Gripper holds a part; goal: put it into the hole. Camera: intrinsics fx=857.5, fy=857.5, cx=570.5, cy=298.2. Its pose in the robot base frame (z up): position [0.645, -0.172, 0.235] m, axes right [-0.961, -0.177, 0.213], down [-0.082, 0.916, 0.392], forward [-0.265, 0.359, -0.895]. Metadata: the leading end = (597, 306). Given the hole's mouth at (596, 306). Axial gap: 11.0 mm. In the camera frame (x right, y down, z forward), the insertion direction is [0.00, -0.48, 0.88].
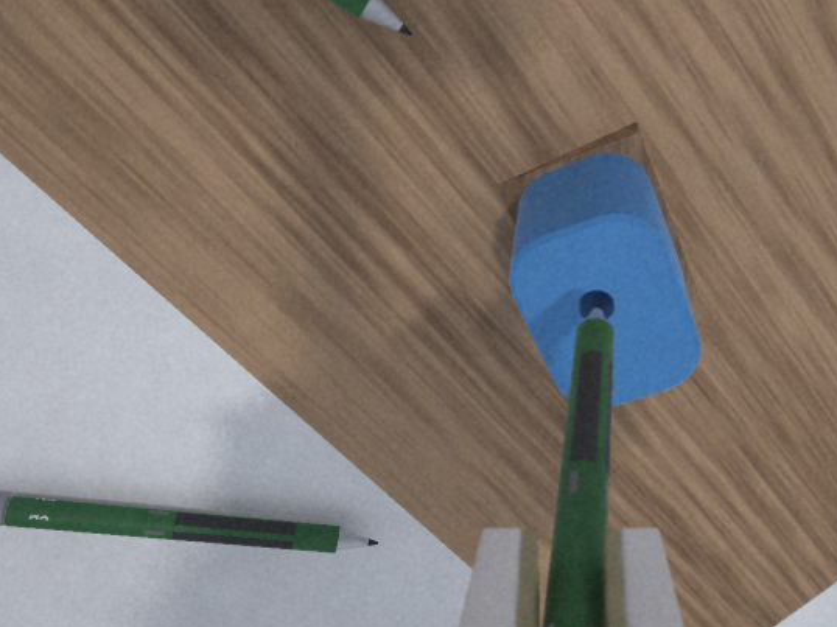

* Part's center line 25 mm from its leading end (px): (592, 364)
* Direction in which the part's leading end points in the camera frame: [0.06, -0.48, 0.88]
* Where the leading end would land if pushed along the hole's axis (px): (596, 284)
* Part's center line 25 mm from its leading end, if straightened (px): (600, 364)
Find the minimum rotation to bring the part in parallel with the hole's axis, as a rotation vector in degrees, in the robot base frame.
[1, -4, 0]
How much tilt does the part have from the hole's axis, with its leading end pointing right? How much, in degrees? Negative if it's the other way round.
4
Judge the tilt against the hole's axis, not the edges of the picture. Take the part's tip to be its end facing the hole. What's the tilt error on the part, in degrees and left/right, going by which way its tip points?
4° right
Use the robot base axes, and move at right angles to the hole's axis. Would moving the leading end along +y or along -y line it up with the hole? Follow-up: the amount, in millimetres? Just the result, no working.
6.0 mm +y
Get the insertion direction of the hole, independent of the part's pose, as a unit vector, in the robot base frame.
[-0.19, -0.12, -0.97]
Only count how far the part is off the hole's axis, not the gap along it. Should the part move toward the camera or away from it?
away
